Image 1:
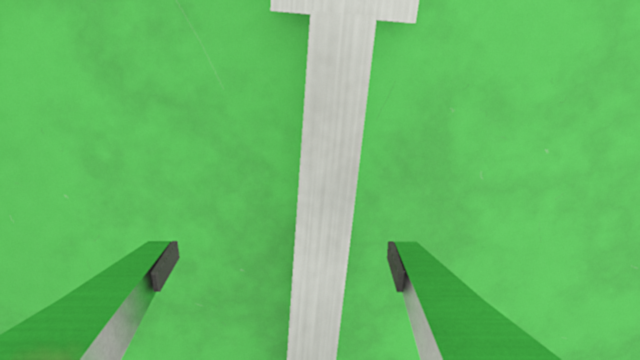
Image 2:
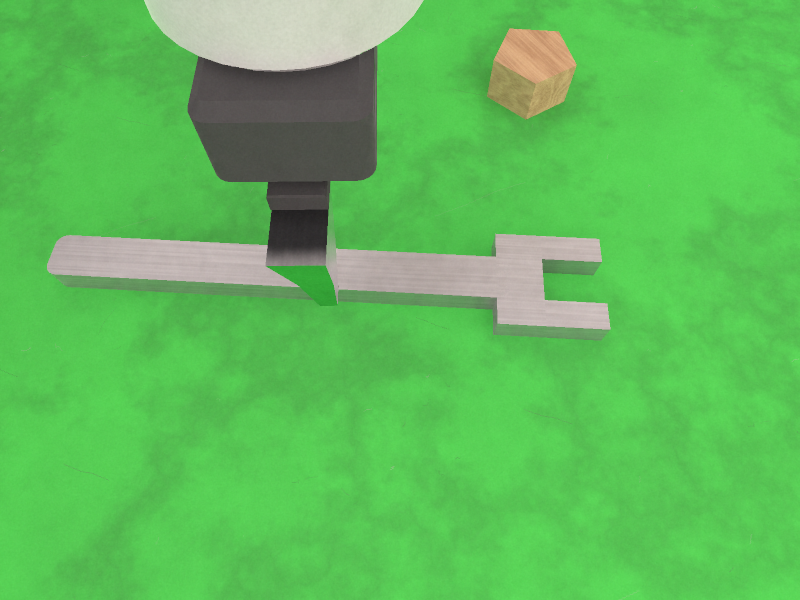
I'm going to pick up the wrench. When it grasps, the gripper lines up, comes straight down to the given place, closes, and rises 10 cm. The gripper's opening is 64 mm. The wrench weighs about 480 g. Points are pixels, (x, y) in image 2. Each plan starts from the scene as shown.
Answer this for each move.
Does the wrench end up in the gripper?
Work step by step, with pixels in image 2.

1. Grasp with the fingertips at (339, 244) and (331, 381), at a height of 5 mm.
Way in: clear.
The fingers overlap it by 7 mm from their tips.
Width at the pads: 19 mm
Once gripped, the pads press on it head-on.
Weight: about 480 g
Center of mass: (351, 275), 7 mm horizontally from the middle of where it's gripped
The pads can hold that.
Answer: Yes

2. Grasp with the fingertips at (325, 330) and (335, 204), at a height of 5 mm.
Way in: clear.
The fingers overlap it by 7 mm from their tips.
Width at the pads: 19 mm
Once gripped, the pads press on it head-on.
Weight: about 480 g
Center of mass: (351, 275), 9 mm horizontally from the middle of where it's gripped
The pads can hold that.
Answer: Yes

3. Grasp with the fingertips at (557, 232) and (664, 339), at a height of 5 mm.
Way in: clear.
The fingers overlap it by 6 mm from their tips.
They only catch its edge, so the first finger pushes it aside.
Answer: No

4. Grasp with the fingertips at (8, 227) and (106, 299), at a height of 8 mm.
Way in: clear.
The fingers overlap it by 4 mm from their tips.
They only catch its edge, so the first finger pushes it aside.
Answer: No

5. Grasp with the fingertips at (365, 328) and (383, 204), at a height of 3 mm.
Way in: clear.
The fingers overlap it by 8 mm from their tips.
Width at the pads: 19 mm
Once gripped, the pads press on it head-on.
Weight: about 480 g
Center of mass: (351, 275), 9 mm horizontally from the middle of where it's gripped
The pads can hold that.
Answer: Yes
